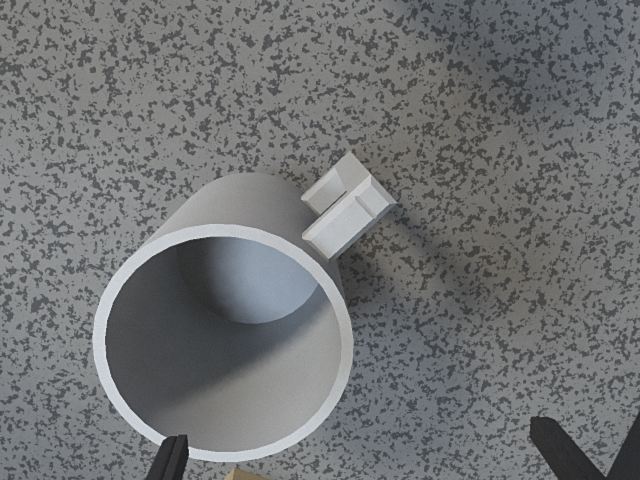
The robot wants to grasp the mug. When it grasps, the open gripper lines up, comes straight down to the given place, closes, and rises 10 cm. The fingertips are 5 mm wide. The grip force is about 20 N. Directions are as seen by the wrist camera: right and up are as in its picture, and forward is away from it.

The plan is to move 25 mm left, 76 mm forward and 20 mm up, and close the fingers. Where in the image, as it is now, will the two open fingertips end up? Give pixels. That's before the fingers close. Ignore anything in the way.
(168, 304) and (373, 295)

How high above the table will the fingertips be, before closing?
73 mm

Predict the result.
It's held firmly, and lifts cleanly.

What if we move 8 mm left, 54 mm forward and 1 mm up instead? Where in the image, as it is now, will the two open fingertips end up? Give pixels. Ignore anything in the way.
(202, 375) and (435, 364)

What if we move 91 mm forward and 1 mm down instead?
(246, 355) and (437, 346)

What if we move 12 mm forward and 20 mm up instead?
(201, 336) and (509, 321)

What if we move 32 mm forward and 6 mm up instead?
(217, 377) and (484, 364)

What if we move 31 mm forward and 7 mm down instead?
(216, 428) and (484, 414)
